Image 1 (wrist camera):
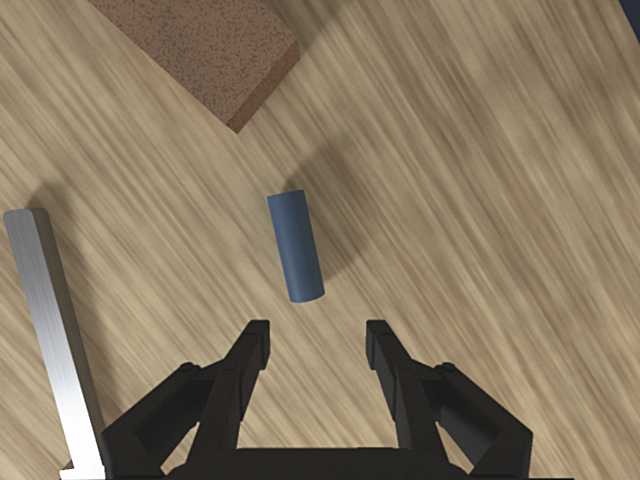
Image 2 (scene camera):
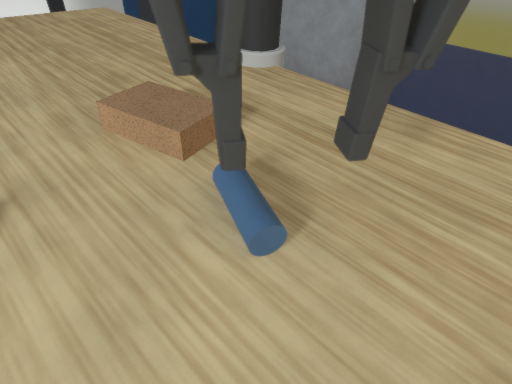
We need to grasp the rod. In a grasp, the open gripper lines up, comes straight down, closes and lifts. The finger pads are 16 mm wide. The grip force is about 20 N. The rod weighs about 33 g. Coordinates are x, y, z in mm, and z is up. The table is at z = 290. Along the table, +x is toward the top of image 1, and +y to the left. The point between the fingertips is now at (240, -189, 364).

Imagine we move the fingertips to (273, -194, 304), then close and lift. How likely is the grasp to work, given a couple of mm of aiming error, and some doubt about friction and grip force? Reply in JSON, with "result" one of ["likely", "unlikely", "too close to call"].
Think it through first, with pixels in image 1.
Open fingertips: (291, 251) and (361, 251)
Their height above the table: 14 mm
Way in: a finger hits the rod at (288, 241).
Answer: {"result": "unlikely"}
